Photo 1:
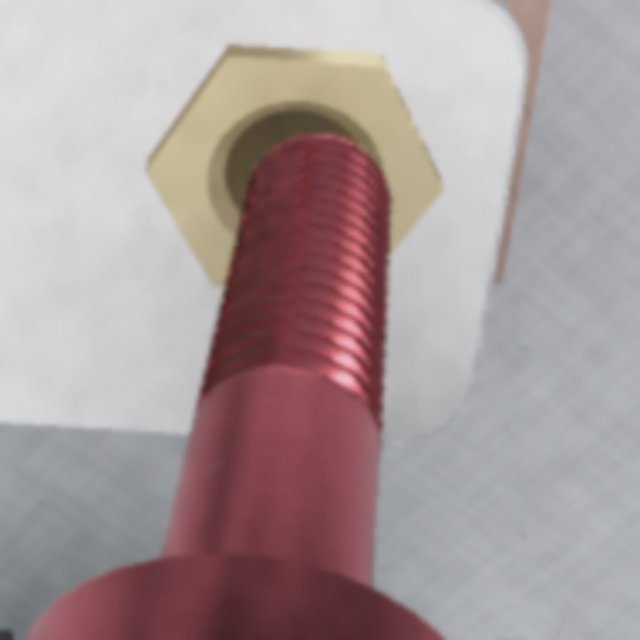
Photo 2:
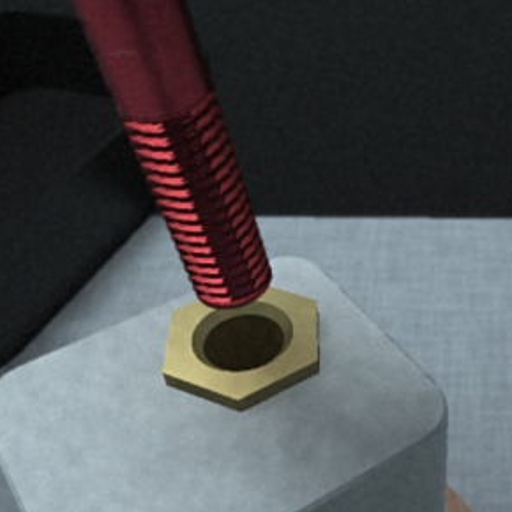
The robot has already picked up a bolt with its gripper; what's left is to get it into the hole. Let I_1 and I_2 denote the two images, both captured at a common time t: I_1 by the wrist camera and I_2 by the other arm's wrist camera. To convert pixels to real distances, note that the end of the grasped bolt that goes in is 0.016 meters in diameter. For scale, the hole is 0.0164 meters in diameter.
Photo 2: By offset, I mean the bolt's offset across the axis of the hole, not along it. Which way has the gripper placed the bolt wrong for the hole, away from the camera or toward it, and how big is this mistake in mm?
Away from the camera, 4.1 mm.
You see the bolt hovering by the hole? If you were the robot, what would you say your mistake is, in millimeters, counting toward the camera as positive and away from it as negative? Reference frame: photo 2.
-4.1 mm
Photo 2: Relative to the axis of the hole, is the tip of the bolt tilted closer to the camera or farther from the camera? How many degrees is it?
Farther, 2 degrees
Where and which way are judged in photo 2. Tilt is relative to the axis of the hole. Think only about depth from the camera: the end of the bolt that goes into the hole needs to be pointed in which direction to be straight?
Toward the camera
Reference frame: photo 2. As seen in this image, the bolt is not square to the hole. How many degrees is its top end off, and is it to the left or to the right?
6 degrees, to the left
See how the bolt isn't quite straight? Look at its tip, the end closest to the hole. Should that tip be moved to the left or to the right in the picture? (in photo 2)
Left
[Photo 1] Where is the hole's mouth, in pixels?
(295, 181)
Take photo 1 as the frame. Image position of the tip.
(318, 197)
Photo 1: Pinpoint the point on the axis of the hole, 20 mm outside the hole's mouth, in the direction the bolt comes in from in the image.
(301, 272)
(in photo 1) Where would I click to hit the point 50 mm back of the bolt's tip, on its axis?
(276, 503)
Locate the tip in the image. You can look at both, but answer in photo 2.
(234, 282)
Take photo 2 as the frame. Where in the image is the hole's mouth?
(242, 334)
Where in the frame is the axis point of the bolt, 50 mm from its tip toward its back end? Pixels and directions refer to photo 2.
(148, 49)
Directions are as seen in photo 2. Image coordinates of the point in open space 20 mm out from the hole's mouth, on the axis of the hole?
(225, 258)
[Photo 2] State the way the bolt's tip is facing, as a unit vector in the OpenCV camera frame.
[0.10, 0.66, 0.74]
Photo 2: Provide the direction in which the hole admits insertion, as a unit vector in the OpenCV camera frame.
[0.02, 0.71, 0.70]
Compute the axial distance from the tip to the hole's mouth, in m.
0.0104 m
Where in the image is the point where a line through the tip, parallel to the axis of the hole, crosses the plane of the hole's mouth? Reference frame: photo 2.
(242, 320)
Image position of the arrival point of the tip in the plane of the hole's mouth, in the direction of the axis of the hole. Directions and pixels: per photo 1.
(314, 153)
